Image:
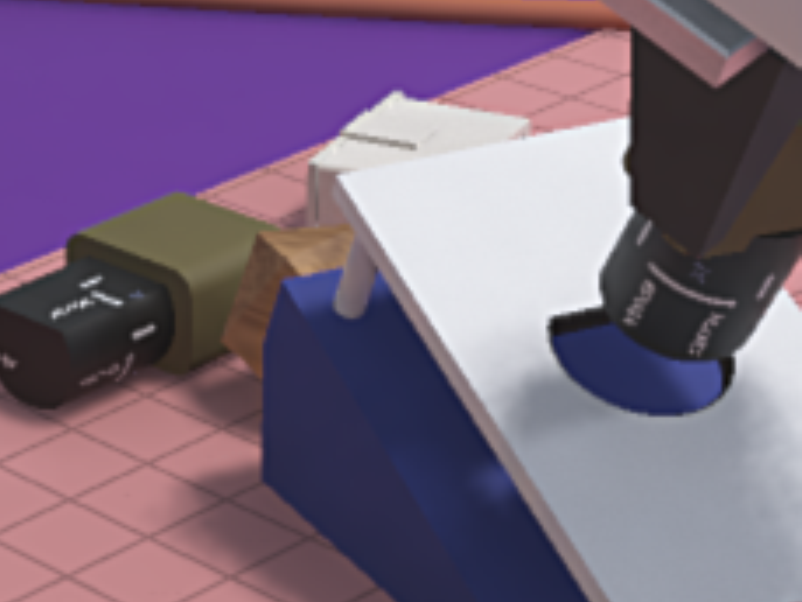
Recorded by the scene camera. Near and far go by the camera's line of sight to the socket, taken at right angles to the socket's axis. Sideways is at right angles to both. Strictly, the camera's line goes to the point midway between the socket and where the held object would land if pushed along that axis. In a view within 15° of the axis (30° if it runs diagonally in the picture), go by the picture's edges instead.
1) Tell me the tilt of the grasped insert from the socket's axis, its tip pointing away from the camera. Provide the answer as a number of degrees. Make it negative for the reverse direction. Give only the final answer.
2

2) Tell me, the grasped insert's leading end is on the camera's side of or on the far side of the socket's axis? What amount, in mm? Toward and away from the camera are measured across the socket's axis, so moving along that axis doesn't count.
far side, 2.2 mm

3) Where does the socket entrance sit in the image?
(641, 345)

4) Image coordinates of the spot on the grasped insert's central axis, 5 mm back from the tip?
(687, 280)

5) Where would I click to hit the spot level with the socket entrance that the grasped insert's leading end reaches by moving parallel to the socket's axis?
(657, 341)

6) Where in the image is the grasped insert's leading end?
(674, 302)

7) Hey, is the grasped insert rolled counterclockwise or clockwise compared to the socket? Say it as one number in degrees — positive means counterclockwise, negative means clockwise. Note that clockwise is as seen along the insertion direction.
-1

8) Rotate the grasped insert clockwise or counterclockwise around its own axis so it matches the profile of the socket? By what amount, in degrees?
counterclockwise, 1°

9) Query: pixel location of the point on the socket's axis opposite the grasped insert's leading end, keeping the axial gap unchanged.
(657, 307)

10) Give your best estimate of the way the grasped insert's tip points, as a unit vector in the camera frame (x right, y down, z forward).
[-0.13, 0.61, 0.78]

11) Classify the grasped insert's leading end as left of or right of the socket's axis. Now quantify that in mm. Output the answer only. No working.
right, 1.8 mm

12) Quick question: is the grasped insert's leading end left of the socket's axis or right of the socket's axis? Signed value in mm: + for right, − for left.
1.8

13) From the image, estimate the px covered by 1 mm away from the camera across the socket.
4.8
